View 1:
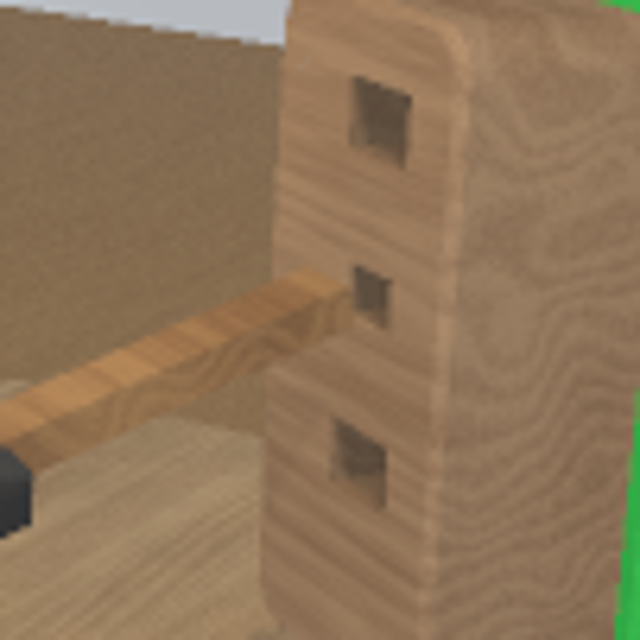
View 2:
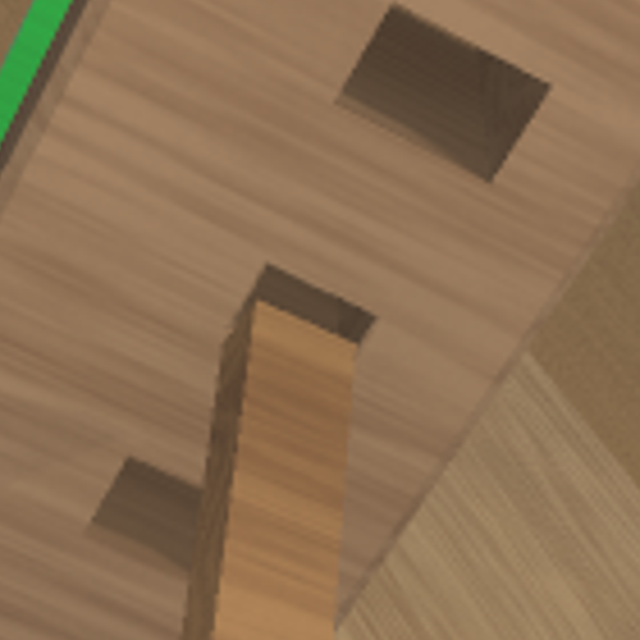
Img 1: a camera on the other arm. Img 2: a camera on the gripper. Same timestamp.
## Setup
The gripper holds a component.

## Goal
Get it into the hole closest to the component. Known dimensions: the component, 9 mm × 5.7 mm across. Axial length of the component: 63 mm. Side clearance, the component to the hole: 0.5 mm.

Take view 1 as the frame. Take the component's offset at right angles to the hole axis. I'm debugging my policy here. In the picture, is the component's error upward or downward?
Upward

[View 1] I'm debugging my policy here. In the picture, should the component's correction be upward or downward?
Downward

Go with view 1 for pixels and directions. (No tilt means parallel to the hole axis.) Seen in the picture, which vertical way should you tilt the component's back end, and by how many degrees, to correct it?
Up, 15°

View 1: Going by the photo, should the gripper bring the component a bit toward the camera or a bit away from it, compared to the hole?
A bit toward the camera, 1.0 mm.

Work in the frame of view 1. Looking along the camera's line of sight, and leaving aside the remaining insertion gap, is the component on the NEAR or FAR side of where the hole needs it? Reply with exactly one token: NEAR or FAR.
FAR
